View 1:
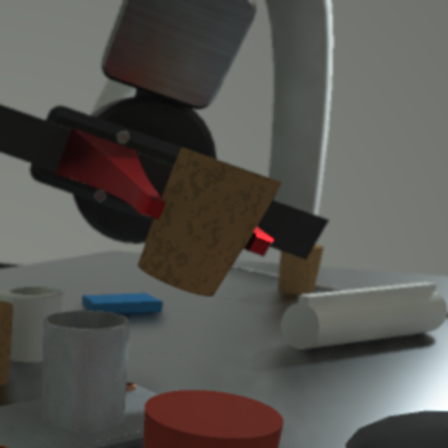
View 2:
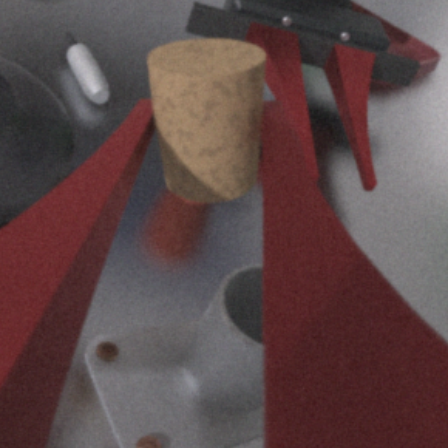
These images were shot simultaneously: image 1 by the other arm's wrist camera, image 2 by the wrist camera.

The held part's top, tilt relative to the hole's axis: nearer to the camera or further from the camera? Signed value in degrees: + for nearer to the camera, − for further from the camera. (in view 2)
-1

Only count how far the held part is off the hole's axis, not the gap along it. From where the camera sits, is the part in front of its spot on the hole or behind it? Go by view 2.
behind

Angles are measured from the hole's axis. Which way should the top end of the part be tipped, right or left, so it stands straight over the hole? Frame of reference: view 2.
It should be tipped right.

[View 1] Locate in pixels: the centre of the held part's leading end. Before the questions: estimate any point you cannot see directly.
[175, 279]

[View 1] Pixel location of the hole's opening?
[86, 319]

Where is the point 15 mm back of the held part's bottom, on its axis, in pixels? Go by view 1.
[202, 223]

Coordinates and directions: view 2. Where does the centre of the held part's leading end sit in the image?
[211, 177]

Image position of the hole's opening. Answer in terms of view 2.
[275, 306]

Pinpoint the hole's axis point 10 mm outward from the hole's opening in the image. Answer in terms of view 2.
[292, 280]

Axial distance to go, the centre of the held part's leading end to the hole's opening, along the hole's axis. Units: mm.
15 mm

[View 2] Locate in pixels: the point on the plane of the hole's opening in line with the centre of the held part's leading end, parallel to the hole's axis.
[193, 221]

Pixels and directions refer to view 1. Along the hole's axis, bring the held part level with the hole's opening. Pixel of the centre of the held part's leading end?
[170, 336]

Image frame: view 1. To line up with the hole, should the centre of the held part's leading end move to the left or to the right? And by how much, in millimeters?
24 mm left

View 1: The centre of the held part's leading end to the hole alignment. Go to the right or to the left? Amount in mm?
24 mm left

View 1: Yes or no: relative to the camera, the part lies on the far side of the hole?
No

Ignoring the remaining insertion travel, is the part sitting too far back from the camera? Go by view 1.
No.
